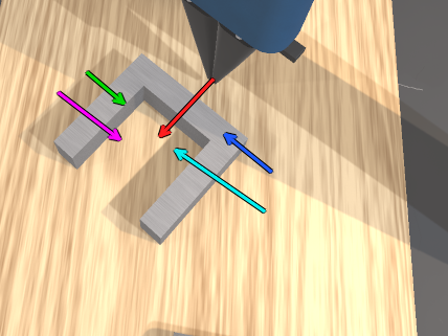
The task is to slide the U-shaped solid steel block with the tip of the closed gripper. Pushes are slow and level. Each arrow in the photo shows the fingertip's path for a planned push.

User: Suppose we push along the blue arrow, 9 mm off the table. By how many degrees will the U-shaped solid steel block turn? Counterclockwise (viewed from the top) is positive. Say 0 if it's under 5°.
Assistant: 10

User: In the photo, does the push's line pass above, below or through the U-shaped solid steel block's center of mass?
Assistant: Above it

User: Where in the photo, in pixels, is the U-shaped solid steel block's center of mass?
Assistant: [159, 136]

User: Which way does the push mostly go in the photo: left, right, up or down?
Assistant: left

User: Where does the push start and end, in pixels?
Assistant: From [270, 171] to [225, 134]
